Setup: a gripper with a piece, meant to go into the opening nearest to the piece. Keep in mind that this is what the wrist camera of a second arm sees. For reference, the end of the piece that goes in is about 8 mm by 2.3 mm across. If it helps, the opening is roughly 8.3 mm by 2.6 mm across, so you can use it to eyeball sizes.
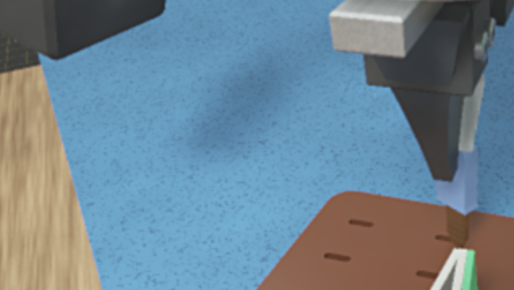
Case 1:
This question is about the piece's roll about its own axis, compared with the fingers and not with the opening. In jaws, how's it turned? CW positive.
+31°

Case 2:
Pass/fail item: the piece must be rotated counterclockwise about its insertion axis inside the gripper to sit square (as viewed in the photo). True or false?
True

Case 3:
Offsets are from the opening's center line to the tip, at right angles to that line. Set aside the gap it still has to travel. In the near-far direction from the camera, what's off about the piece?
It's too near the camera.

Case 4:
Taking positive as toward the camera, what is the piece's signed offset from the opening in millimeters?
+3.5 mm

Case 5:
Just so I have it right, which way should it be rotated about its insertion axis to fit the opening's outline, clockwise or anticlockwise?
Anticlockwise

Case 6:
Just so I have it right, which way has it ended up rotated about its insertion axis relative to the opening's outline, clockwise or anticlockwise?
Clockwise

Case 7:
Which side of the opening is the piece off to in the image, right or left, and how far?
Right, 2.9 mm

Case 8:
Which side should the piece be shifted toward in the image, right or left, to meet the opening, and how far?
Left, 2.9 mm
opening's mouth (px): [448, 238]
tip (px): [457, 244]
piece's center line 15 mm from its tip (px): [456, 204]
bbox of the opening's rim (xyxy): [435, 234, 461, 243]
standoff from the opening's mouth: 0.4 mm
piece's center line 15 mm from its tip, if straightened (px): [457, 204]
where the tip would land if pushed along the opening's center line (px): [457, 245]
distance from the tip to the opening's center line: 4.5 mm
